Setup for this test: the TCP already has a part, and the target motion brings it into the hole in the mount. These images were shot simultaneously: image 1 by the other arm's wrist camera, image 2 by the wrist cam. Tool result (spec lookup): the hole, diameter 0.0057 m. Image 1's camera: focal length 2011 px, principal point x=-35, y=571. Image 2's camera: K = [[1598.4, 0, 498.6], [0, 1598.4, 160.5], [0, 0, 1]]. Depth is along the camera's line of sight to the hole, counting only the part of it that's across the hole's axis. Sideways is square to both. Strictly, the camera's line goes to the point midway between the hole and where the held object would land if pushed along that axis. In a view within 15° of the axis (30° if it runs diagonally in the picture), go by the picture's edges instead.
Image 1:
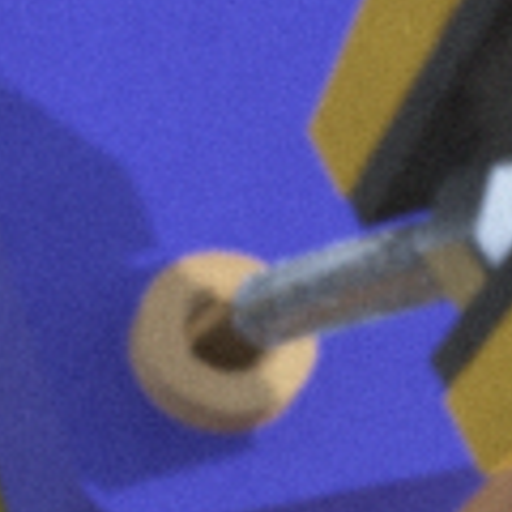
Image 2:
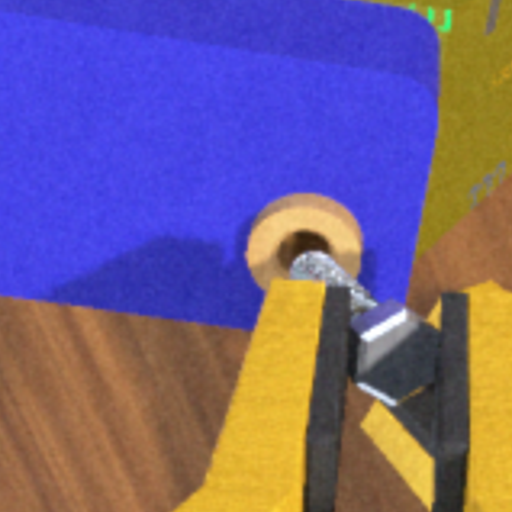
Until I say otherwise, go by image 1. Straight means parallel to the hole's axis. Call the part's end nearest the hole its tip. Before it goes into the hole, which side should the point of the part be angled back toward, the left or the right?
It should be angled back toward the right.
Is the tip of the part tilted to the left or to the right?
The tip is tilted to the left.
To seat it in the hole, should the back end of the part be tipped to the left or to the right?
left
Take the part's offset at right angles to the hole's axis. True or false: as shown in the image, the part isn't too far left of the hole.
True
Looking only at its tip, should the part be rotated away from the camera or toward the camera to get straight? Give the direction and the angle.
Toward the camera, 6°
